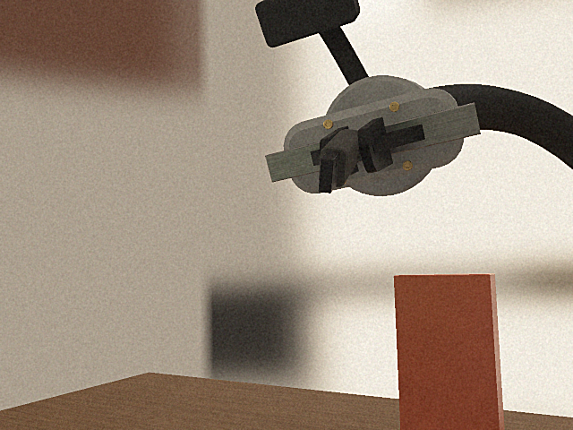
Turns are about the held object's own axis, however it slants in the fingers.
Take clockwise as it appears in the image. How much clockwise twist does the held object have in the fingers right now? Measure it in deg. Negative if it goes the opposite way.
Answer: 20
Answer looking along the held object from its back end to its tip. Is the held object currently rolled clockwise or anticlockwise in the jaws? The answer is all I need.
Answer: anticlockwise
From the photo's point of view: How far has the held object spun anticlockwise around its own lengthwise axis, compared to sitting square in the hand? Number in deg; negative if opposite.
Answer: -20
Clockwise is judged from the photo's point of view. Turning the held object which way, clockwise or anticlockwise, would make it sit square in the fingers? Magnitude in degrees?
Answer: anticlockwise, 20°
